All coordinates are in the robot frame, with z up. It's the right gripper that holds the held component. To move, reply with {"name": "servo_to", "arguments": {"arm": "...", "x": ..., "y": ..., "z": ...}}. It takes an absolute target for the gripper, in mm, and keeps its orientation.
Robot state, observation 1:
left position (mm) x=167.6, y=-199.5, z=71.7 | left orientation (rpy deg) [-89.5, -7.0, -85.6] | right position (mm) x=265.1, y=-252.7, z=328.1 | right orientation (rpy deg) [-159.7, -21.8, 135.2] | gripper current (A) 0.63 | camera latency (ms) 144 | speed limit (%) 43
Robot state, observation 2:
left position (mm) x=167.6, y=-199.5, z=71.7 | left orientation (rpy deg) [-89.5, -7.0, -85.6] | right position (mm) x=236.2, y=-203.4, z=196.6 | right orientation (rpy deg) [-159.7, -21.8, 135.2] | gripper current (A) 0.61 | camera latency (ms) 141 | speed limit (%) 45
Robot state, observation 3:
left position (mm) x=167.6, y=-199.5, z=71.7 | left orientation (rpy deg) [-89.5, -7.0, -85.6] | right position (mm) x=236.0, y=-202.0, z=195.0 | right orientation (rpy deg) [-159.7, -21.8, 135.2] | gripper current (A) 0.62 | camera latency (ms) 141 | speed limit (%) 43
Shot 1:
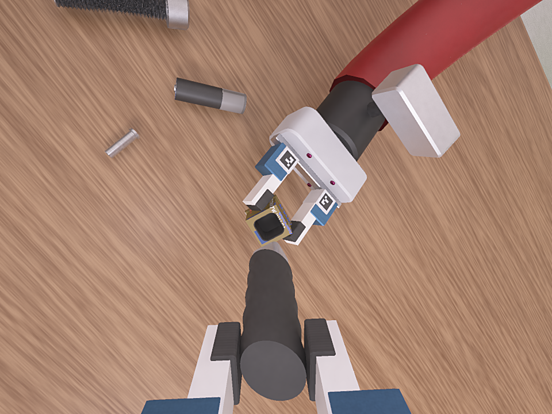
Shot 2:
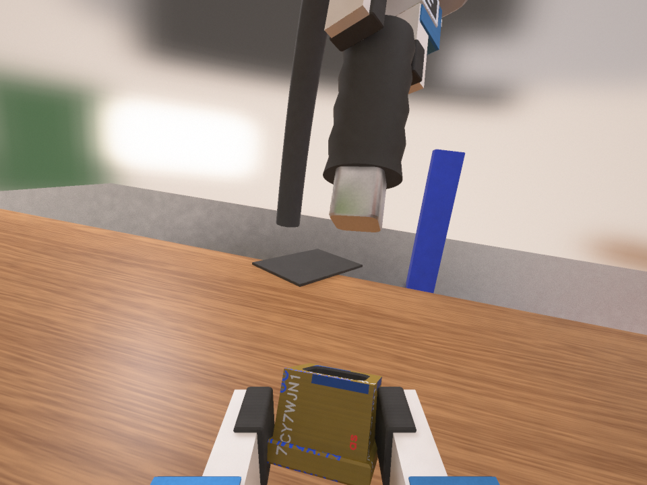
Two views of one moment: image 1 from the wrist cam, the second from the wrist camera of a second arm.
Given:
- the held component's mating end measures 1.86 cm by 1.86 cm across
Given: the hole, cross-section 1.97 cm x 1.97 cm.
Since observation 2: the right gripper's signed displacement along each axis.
x=-0.2, y=1.4, z=-1.6
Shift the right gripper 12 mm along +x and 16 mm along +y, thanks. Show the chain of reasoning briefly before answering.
Now at x=236.0, y=-202.0, z=195.0
Move by x=12.0, y=16.0, z=0.0
x: 236.0 + 12.0 = 248.0
y: -202.0 + 16.0 = -186.0
z: 195.0 + 0.0 = 195.0
Answer: {"name": "servo_to", "arguments": {"arm": "right", "x": 248.0, "y": -186.0, "z": 195.0}}
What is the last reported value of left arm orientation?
[-89.5, -7.0, -85.6]
